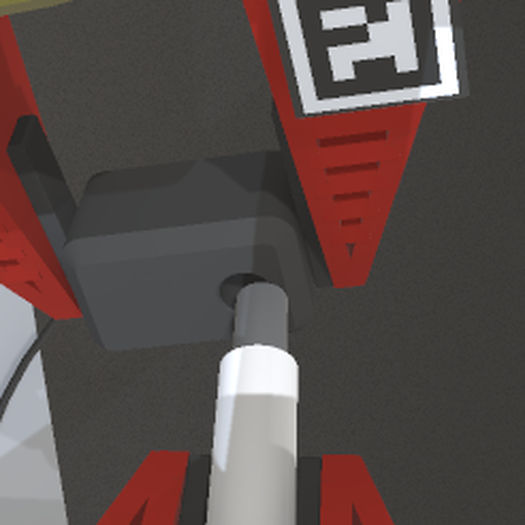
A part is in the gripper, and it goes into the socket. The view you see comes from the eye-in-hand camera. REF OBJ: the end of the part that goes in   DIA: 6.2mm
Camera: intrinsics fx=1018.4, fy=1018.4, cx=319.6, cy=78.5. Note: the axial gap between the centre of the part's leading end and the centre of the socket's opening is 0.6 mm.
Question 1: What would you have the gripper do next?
Tilt the part's rear end 2.5° left and 8.4° toward the camera, pivoting on its tip. Shift the part 2.1 mm left. Then push it straight in.
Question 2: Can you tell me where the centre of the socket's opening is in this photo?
(245, 294)
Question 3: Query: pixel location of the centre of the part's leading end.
(262, 298)
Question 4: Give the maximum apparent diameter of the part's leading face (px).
51 px
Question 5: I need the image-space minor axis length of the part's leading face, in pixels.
32 px
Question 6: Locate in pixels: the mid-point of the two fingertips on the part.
(256, 473)
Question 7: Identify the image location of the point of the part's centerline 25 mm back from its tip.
(252, 494)
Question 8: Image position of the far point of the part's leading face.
(260, 313)
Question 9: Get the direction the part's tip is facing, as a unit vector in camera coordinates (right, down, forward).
[0.00, -0.64, 0.77]
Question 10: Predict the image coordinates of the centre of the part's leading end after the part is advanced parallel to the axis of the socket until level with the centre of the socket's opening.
(262, 294)
